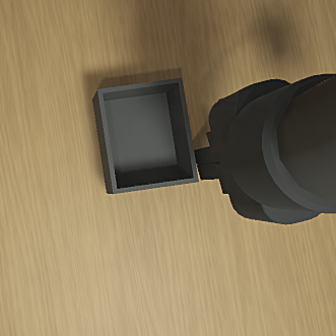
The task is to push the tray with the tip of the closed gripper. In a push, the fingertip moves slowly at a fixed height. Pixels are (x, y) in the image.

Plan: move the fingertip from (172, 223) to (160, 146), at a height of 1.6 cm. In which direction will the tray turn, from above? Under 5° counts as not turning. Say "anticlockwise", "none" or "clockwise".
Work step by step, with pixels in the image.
In the image, it goes mostly up.
The center of mass is at (141, 138).
The push's line passes right of the center of mass.
Pushing up, right of the center of mass, turns it counterclockwise.
Answer: anticlockwise
